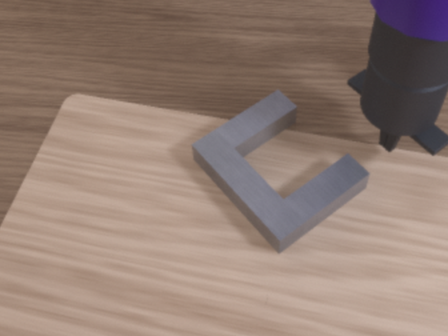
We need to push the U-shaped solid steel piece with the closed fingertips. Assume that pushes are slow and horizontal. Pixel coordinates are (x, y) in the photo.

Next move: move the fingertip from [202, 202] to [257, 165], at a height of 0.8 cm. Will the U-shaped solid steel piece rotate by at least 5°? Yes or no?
Yes

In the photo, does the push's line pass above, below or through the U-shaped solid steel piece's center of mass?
Above it

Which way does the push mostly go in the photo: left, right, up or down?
right
